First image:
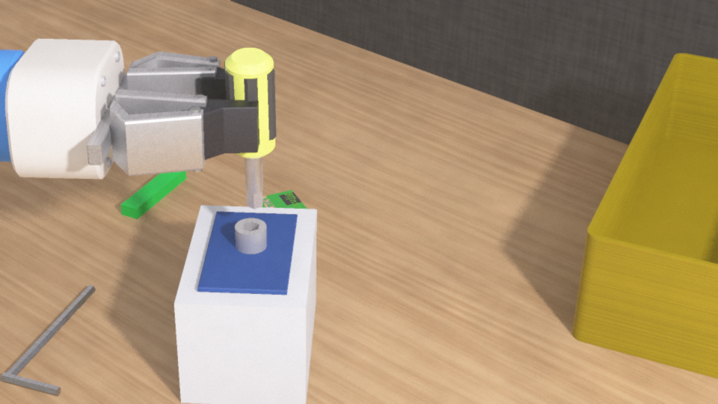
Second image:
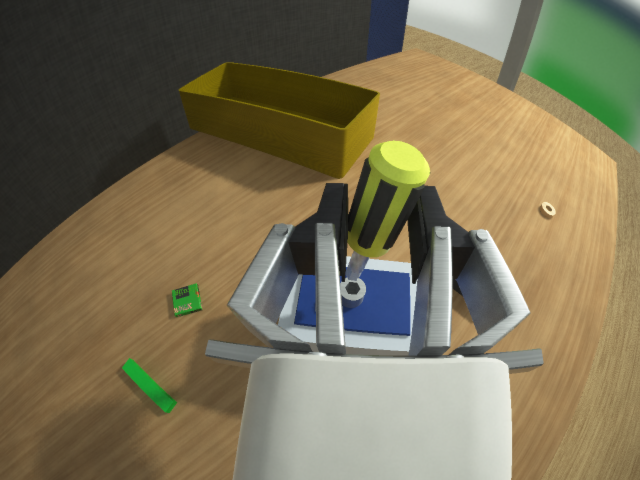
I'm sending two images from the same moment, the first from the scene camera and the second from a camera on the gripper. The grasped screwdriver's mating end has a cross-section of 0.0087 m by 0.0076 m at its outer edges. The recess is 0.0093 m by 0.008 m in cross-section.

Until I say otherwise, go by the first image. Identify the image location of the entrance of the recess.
x=250, y=226
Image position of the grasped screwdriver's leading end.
x=255, y=204
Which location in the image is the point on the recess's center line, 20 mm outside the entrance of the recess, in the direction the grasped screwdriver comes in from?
x=249, y=192
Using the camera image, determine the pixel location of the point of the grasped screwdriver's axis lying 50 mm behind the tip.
x=251, y=121
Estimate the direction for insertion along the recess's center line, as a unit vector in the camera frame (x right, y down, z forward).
[-0.03, 0.85, 0.52]
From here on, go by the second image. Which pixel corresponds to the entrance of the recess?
x=352, y=288
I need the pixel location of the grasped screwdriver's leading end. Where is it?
x=352, y=274
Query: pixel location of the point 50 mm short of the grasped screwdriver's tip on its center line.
x=376, y=219
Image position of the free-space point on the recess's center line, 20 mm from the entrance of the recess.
x=356, y=271
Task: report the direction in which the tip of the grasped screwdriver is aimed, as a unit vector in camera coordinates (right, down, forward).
[-0.12, 0.56, 0.82]
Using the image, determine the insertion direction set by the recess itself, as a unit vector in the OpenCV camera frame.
[-0.01, 0.58, 0.81]
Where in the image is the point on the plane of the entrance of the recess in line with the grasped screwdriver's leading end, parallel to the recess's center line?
x=350, y=284
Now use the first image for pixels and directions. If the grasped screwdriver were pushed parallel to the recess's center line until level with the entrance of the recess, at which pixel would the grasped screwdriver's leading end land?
x=255, y=224
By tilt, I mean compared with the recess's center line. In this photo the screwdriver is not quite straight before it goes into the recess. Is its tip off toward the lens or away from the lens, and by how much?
Away from the lens, 6°
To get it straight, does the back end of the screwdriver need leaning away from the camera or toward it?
Away from the camera
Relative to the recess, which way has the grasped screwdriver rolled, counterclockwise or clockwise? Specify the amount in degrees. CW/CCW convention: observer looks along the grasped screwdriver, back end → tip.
counterclockwise, 1 degree
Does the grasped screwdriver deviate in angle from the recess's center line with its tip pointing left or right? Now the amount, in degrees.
right, 1 degree
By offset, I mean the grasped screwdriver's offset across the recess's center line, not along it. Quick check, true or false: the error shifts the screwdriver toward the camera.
False
